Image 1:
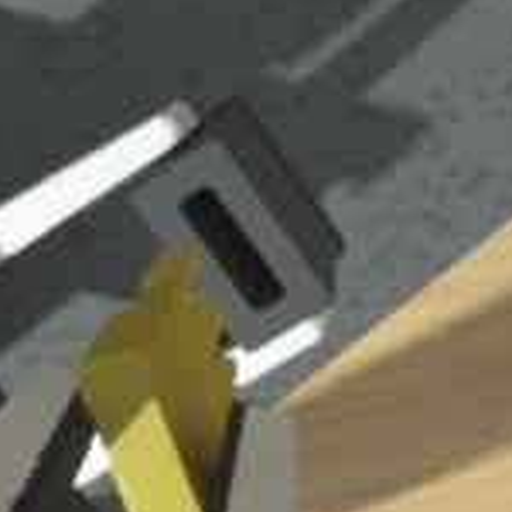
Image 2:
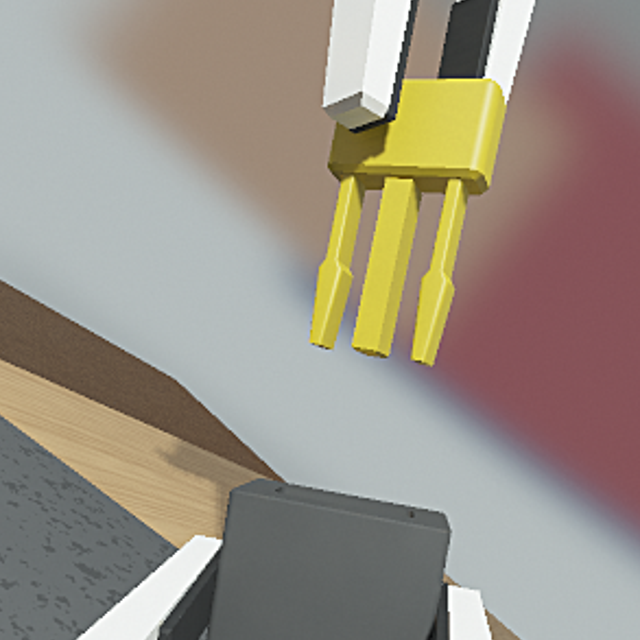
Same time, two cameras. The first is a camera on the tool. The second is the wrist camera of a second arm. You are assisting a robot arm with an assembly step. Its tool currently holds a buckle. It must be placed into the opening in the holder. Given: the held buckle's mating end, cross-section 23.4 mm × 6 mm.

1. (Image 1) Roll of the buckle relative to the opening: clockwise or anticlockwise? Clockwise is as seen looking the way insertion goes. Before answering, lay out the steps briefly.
Across its tip, its midline runs from (180, 317) to (217, 306)
Matched to the opening, that would run from (183, 321) to (215, 301)
So it's rolled about 17° clockwise
=> clockwise

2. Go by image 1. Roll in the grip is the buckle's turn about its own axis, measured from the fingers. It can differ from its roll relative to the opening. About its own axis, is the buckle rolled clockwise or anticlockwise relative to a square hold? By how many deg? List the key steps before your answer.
Across its tip, its midline runs from (180, 317) to (217, 306)
Square in the fingers, that would run from (179, 308) to (218, 315)
So it's rolled about 29° anticlockwise
=> anticlockwise, 29°

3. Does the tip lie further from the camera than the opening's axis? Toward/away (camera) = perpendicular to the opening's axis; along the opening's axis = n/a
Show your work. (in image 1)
Image 1: tip at (199, 311), opening at (232, 249)
Image 2: tip at (369, 354), opening at (345, 501)
Let g be the gap along the axis, d the offset away from image 1's camera, and s the offset to the right in image 1
s ≈ -1.3 mm
In image 1 it looks 10.6 mm out along the axis: 0.33 g + 0.94 d + 0.01 s = 10.6
In image 2 it looks 25.5 mm out along the axis: 0.99 g - 0.13 d + 0.07 s = 25.5
Solving: g = 26.1 mm, d = 2.1 mm
=> yes

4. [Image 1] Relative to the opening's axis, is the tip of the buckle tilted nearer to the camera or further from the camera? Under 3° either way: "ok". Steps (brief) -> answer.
If it were straight, the buckle would be seen about 24° from end-on
It's seen about 24° from end-on
Its rear end leans 24 - 24 = 0°
=> ok

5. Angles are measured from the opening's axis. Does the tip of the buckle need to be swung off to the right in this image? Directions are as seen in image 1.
Yes.

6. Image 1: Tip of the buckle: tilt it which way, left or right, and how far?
2° to the right
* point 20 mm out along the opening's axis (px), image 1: (217, 289)
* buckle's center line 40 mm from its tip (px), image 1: (156, 448)
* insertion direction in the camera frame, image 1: [0.15, -0.27, 0.95]
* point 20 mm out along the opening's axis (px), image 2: (364, 390)
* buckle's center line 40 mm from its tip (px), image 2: (418, 119)
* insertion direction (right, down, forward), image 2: [-0.17, 0.98, 0.07]
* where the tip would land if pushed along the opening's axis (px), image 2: (343, 503)
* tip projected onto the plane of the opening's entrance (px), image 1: (221, 256)
